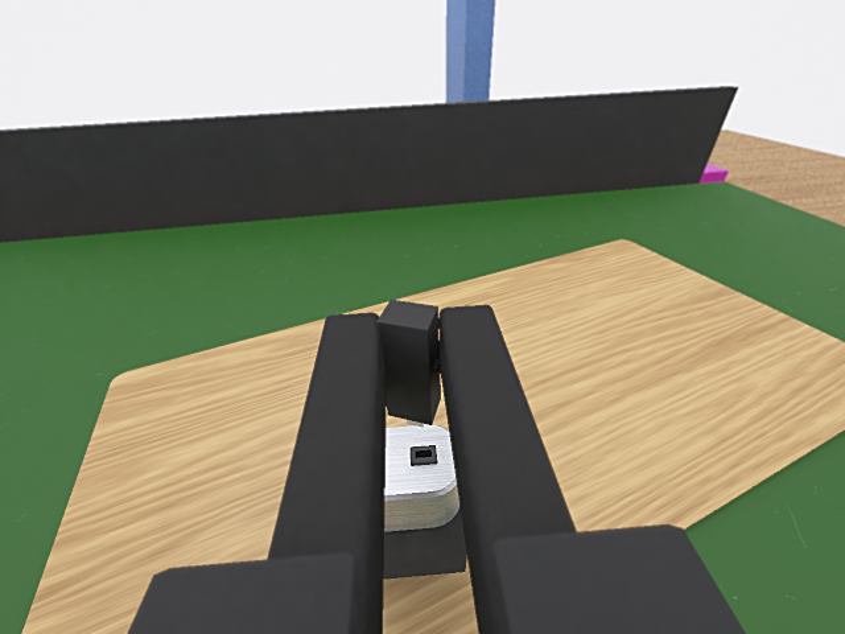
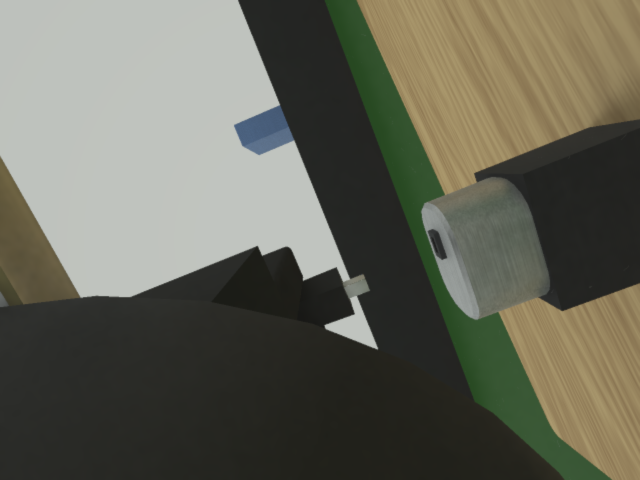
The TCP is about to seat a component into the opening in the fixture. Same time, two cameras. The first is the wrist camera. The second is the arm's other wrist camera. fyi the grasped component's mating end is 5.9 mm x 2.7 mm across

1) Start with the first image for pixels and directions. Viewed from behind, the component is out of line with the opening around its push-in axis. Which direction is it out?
Clockwise
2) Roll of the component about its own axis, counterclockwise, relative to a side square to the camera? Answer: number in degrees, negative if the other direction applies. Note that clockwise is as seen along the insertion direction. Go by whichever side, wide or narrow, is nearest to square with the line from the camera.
-21
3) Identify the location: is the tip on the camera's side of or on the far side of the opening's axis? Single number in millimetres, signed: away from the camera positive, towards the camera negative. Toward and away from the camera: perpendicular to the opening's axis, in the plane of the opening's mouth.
-5.8
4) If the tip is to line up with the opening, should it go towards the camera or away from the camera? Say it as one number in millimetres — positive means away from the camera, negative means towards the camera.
+5.8
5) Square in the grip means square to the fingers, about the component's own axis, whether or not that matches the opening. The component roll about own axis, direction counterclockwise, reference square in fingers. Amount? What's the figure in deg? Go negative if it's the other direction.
-21
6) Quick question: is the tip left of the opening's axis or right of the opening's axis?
left
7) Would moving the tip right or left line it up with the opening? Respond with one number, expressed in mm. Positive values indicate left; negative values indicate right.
-1.7
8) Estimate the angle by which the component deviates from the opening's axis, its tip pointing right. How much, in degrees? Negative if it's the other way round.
0
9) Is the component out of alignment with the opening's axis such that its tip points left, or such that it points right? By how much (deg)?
0°
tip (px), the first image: (416, 422)
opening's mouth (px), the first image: (423, 453)
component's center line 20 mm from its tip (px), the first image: (412, 377)
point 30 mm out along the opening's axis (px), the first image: (420, 400)
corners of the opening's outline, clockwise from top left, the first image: (415, 451), (431, 449), (431, 456), (415, 458)
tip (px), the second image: (366, 282)
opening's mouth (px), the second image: (434, 245)
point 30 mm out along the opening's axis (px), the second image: (354, 276)
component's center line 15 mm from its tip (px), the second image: (325, 298)
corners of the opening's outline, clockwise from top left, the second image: (430, 236), (433, 238), (438, 254), (436, 252)
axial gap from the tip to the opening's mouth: 26.8 mm
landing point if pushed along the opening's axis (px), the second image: (441, 253)
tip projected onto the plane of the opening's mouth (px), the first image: (419, 468)
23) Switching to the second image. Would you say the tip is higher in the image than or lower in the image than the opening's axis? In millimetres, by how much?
3.5 mm lower
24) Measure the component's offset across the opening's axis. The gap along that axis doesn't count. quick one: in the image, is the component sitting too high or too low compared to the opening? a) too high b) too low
b
